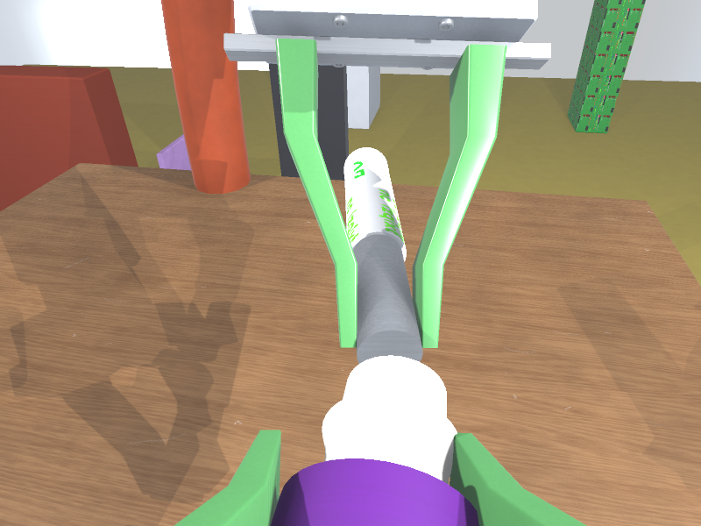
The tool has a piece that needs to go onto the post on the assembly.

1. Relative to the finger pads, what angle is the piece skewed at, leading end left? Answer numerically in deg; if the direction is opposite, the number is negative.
-11
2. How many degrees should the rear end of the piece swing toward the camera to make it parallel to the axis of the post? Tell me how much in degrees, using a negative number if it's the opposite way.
-4
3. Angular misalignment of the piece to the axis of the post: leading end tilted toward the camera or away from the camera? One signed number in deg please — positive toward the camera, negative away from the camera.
-4
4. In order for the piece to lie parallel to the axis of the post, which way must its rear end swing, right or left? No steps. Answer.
Right
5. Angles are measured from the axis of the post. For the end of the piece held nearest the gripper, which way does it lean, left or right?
left
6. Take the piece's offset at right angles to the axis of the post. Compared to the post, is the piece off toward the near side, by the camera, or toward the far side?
Toward the near side, 3 mm.
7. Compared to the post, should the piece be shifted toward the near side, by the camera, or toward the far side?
Toward the far side, 3 mm.
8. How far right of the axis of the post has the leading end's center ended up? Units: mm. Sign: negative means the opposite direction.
0
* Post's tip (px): (389, 354)
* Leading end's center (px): (395, 392)
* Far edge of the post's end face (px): (392, 377)
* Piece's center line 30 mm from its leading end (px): (383, 489)
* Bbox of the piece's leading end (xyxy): [347, 355, 446, 425]
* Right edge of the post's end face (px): (422, 350)
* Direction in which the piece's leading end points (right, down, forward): [0.18, -0.53, 0.83]
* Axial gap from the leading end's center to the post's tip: 17 mm
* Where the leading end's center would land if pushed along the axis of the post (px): (390, 348)
